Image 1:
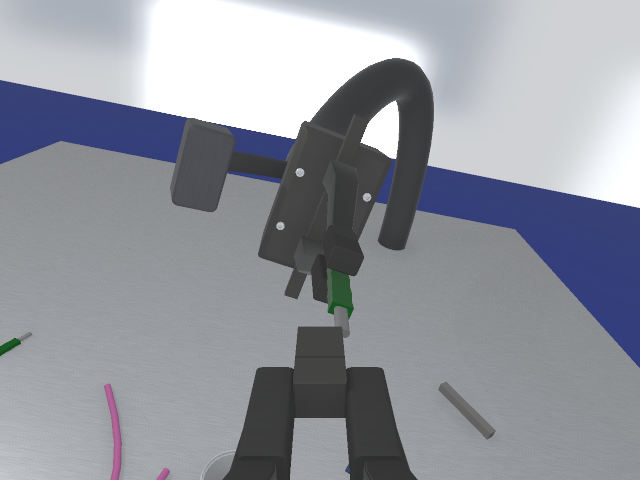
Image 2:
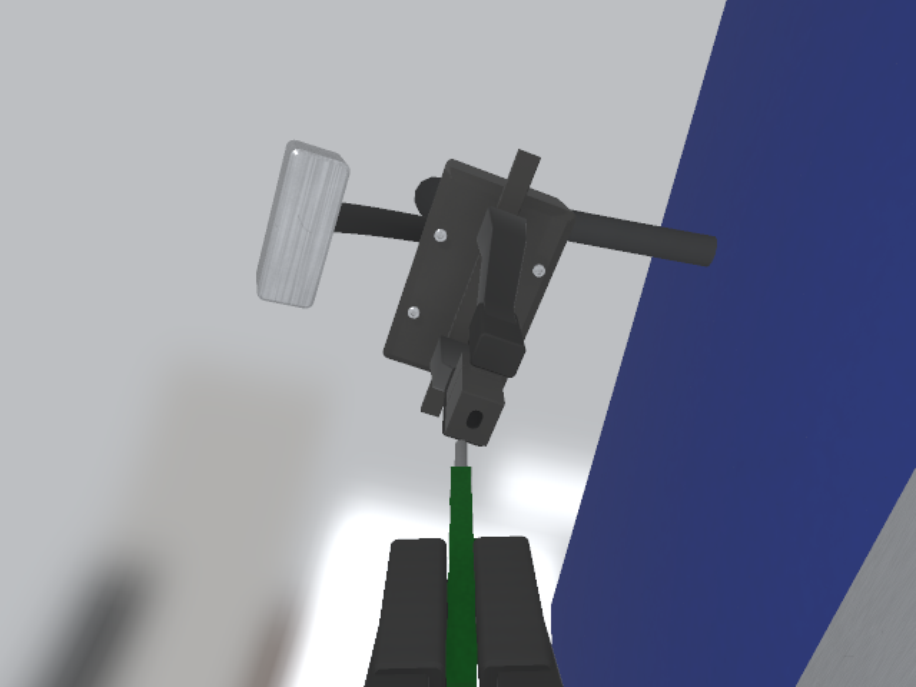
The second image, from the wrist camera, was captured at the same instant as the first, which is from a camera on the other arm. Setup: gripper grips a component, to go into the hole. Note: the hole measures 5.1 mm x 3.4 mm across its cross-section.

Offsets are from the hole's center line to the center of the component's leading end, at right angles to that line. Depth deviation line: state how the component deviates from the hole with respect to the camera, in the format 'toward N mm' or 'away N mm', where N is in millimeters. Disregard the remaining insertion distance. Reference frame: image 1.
toward 0.7 mm
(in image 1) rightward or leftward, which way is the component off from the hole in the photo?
rightward
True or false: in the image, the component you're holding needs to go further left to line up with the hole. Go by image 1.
True
